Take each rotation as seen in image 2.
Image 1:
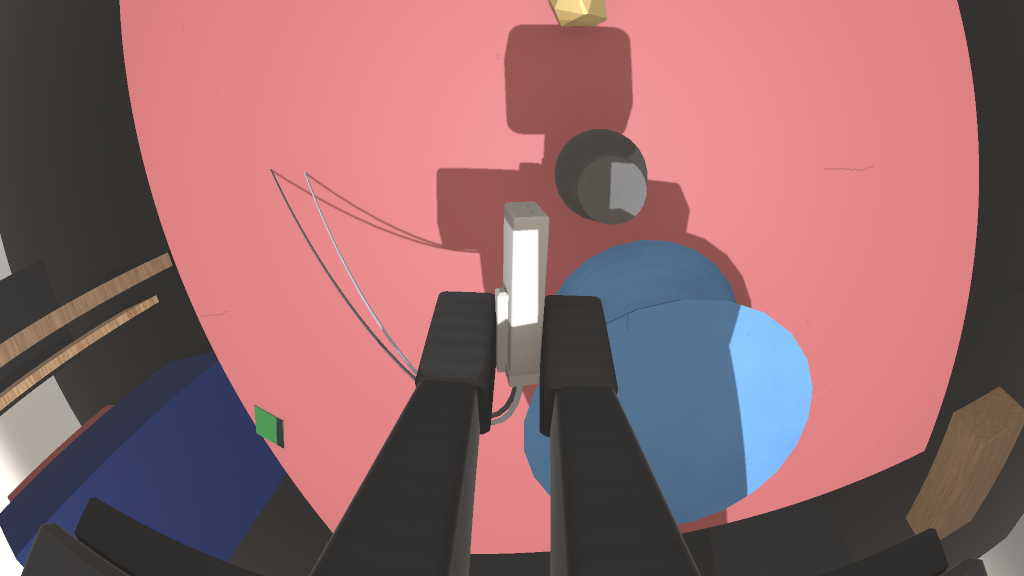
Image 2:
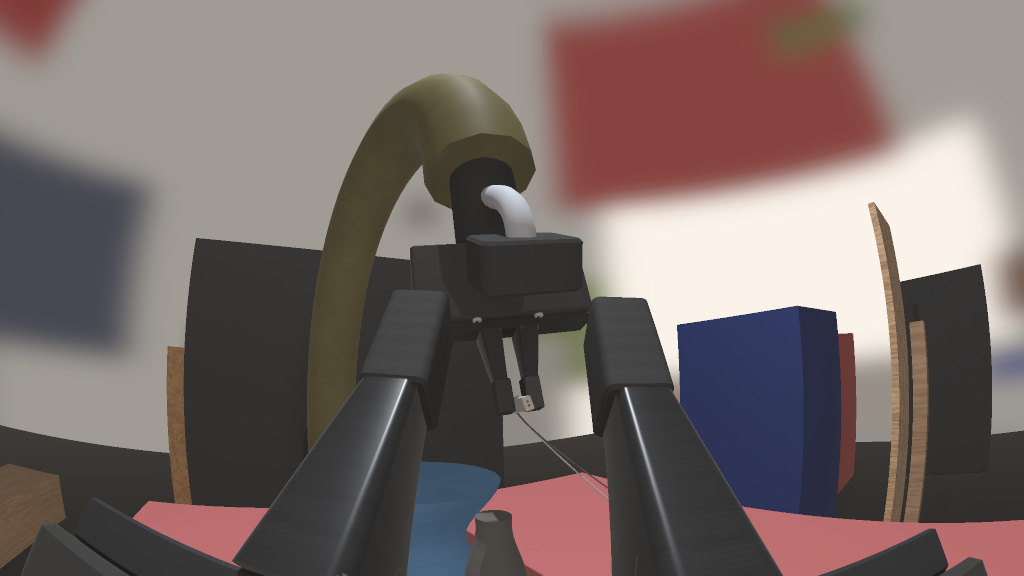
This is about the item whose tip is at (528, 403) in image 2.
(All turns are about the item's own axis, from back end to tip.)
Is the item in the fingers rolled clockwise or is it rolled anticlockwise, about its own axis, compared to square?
anticlockwise

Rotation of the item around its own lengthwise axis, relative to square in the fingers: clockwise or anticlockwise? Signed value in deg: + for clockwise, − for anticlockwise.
-13
